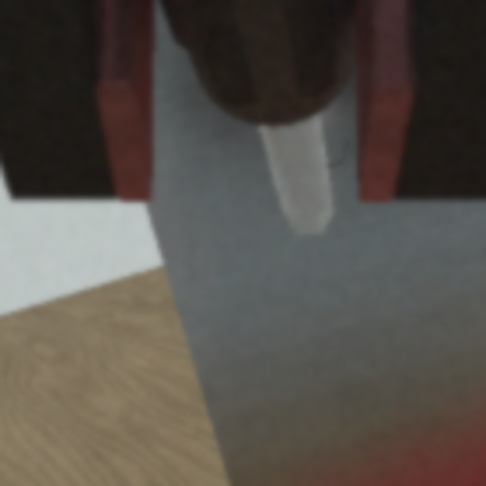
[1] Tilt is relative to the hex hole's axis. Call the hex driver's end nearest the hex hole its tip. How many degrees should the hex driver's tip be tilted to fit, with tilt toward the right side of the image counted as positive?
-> -2°

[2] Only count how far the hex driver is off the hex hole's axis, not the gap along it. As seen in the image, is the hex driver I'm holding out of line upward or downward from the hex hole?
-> downward

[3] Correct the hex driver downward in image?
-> No

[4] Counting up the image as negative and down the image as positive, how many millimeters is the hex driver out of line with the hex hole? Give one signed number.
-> +7 mm

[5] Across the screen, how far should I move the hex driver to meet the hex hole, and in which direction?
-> 1 mm to the right

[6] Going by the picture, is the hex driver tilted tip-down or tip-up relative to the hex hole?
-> tip-down

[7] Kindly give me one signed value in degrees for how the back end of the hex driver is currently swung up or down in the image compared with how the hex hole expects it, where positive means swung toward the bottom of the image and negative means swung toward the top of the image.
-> -15°

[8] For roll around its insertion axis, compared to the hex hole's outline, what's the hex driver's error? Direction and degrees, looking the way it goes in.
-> Clockwise 16°
